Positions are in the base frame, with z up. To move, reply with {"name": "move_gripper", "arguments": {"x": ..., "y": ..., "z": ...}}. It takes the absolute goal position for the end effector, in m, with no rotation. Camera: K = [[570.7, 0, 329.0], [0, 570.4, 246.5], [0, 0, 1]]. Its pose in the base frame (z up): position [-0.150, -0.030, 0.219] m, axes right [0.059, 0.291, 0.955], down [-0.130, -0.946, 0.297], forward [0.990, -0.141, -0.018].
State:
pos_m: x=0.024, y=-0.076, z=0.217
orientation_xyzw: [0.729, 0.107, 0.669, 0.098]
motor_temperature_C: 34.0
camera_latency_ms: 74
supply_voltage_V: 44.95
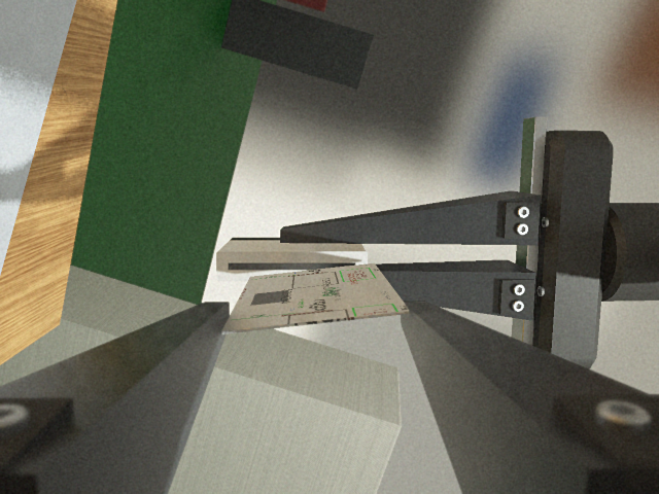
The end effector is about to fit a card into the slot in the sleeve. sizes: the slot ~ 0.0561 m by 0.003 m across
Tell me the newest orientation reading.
[0.729, 0.107, 0.669, 0.098]

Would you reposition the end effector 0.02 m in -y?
{"name": "move_gripper", "arguments": {"x": 0.024, "y": -0.096, "z": 0.217}}
